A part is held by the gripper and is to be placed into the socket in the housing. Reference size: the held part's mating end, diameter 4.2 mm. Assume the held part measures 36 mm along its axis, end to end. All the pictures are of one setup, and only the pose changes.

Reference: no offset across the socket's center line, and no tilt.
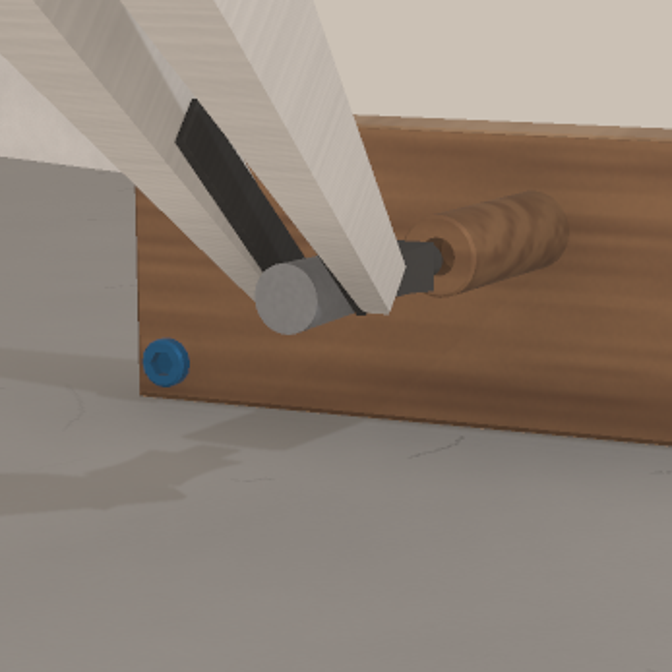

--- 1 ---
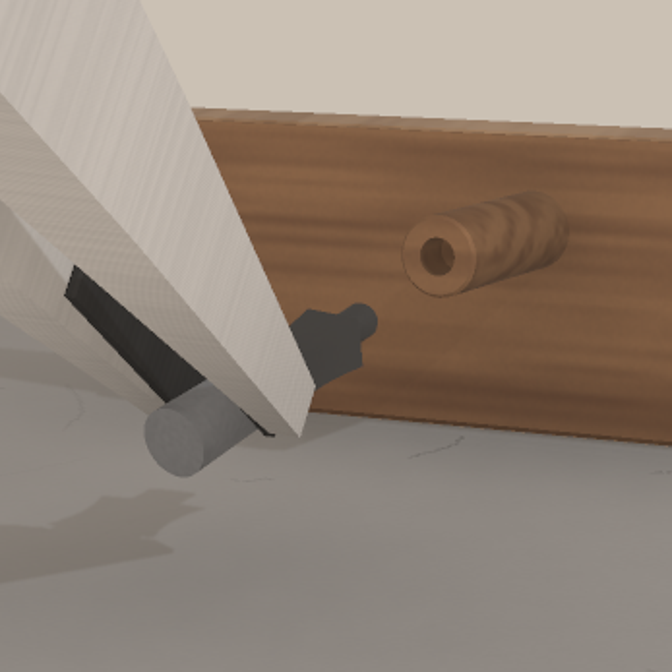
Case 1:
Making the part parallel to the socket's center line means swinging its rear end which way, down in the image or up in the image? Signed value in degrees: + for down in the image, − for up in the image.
-11
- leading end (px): (365, 317)
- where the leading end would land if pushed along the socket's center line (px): (463, 287)

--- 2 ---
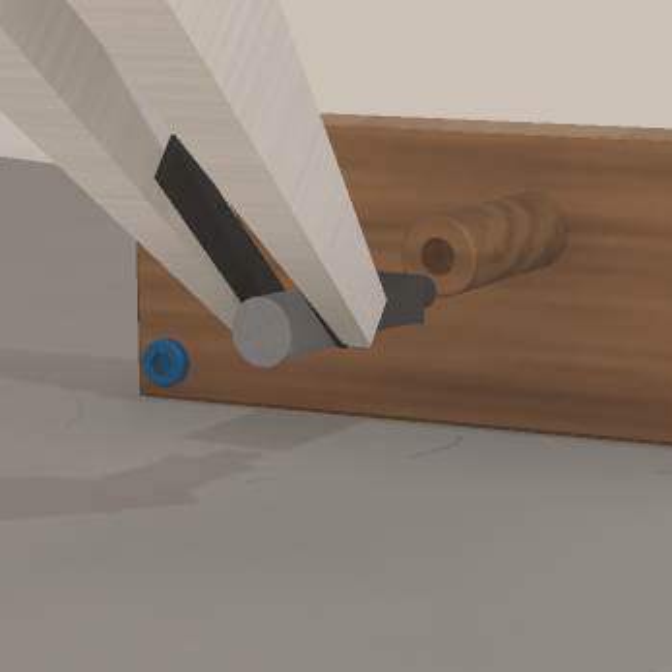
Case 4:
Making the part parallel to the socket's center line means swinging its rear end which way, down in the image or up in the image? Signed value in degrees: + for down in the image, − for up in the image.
1
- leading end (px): (423, 290)
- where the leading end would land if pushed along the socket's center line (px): (433, 288)

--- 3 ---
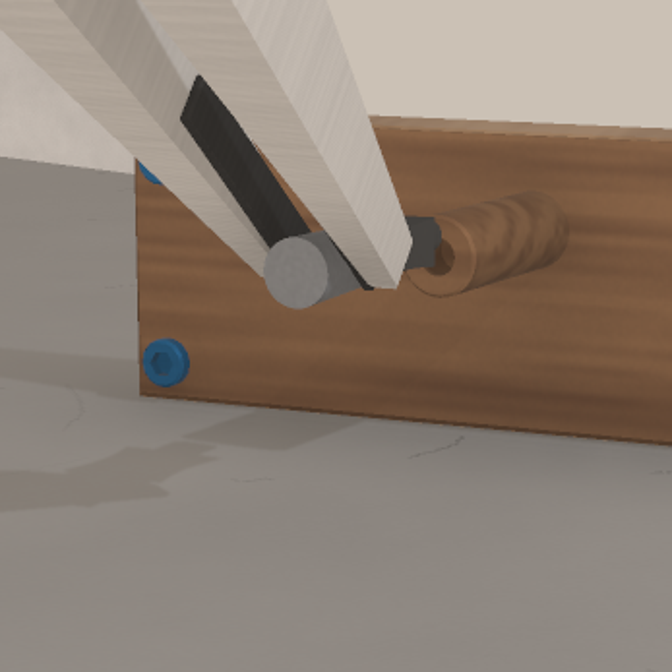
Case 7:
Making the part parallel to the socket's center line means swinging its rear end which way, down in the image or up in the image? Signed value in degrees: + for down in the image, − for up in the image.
-1
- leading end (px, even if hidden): (428, 234)
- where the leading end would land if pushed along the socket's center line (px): (436, 232)

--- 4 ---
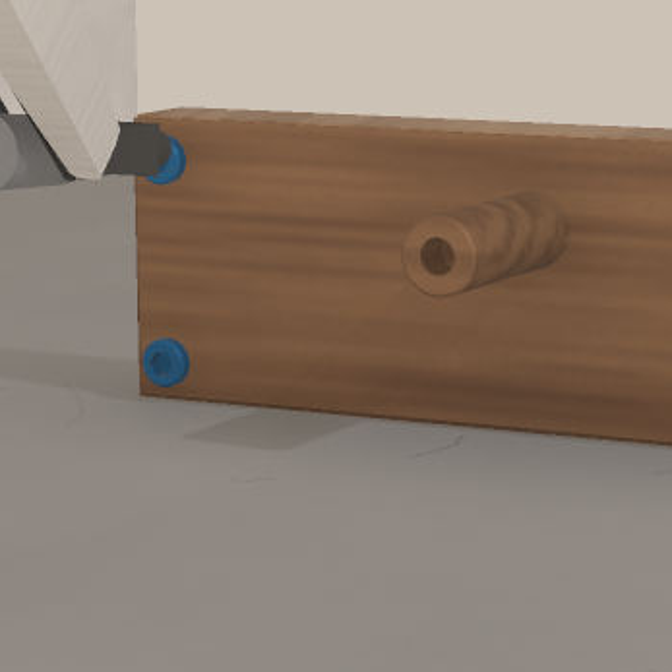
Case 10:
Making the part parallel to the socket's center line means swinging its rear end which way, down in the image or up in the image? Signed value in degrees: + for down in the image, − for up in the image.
4
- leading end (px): (158, 148)
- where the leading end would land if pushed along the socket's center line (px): (315, 120)

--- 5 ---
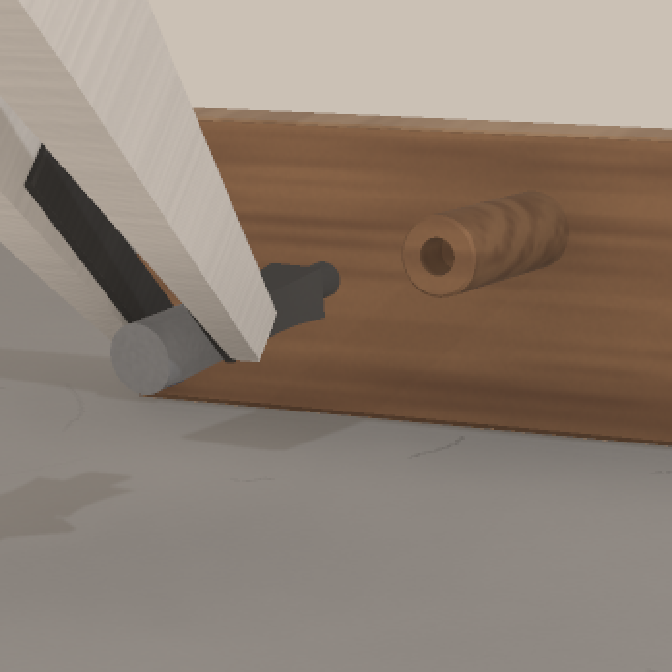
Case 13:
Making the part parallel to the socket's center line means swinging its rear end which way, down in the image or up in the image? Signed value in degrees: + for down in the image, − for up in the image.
-5
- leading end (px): (327, 277)
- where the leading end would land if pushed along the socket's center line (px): (411, 254)

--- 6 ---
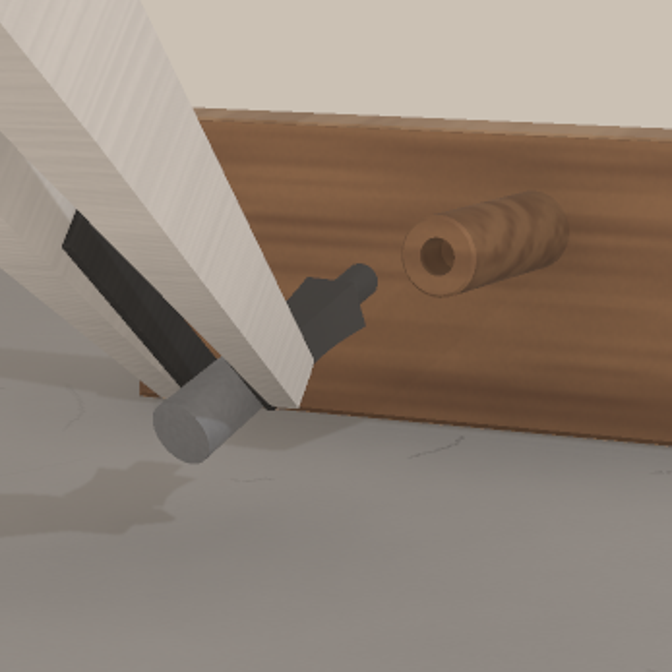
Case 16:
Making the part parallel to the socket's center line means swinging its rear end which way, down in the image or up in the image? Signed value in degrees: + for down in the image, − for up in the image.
-18
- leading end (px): (365, 276)
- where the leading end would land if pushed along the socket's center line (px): (416, 262)

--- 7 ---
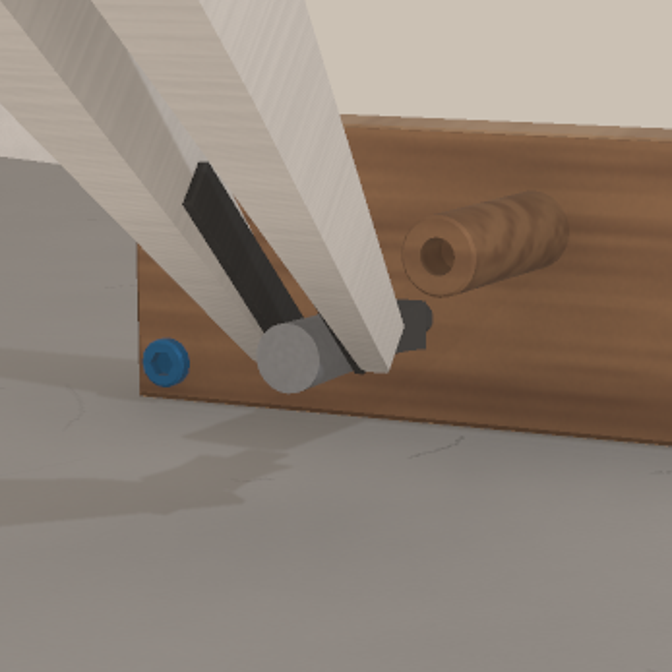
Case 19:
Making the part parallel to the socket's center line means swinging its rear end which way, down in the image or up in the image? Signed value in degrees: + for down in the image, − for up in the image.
0
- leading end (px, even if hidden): (419, 316)
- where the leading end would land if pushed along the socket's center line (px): (420, 316)
